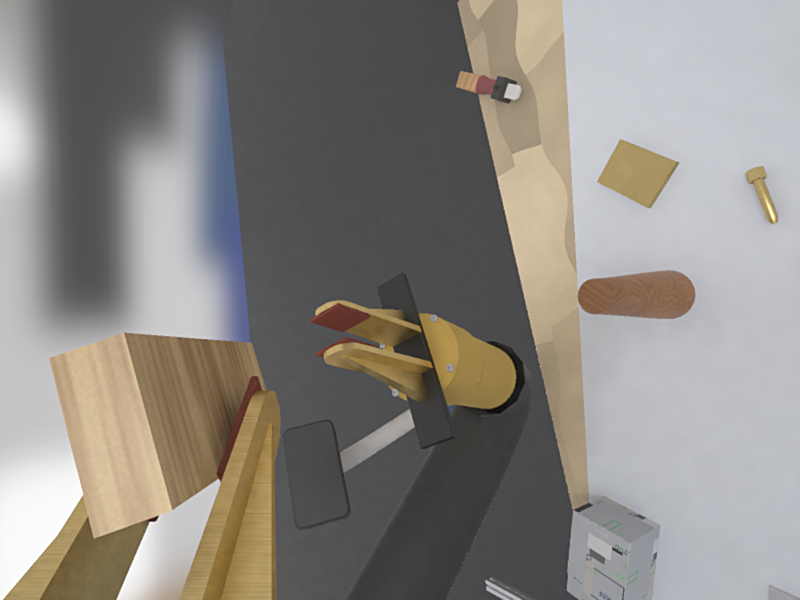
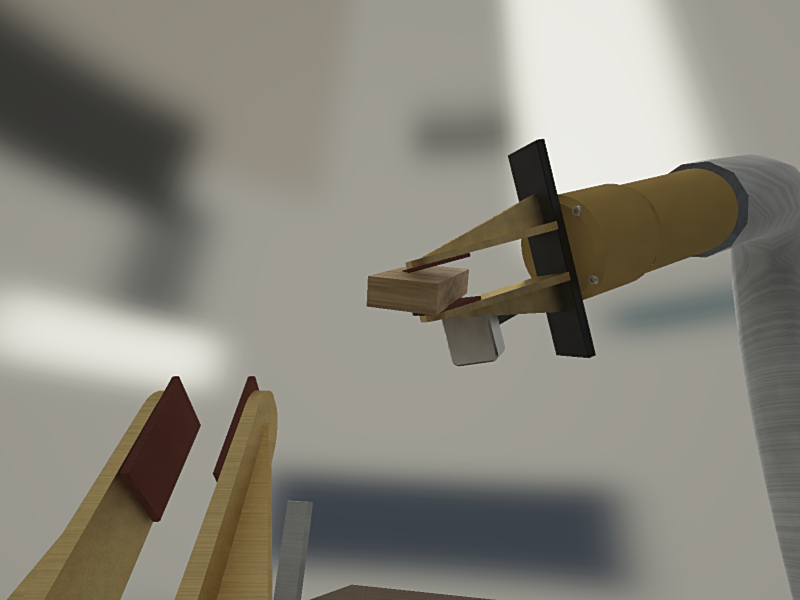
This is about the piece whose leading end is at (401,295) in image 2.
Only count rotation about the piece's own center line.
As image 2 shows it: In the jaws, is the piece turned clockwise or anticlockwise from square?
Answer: clockwise
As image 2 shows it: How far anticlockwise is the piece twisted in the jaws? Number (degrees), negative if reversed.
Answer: -19.3
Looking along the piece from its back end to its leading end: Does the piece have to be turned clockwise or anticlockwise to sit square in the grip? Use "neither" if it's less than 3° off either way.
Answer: clockwise
